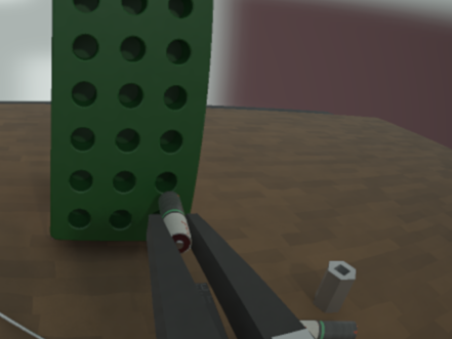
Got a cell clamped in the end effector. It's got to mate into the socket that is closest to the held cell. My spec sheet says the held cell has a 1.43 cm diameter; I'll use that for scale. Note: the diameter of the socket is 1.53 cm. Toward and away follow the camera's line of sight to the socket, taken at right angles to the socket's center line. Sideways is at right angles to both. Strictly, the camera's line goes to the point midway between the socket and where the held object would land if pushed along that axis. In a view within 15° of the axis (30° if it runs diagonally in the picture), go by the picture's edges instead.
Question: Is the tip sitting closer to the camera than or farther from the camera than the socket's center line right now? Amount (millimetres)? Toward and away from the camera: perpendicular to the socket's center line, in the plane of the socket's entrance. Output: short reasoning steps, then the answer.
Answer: Tip at (169, 201), socket at (166, 183)
Gap along the axis ≈ 9.6 mm
Pushed straight in, it lands at (165, 194)
Its miss has a component of 9.8 px farther from the camera
Scale that way ≈ 1.3 px/mm
Offset = 9.8 / 1.3 = 7.5 mm
=> Farther, 7.5 mm

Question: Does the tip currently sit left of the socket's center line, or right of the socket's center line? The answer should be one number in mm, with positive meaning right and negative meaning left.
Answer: -3.9
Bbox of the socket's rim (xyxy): [155, 172, 177, 193]
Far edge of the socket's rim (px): (170, 191)
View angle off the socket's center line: 28°
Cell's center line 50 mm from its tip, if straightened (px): (190, 243)
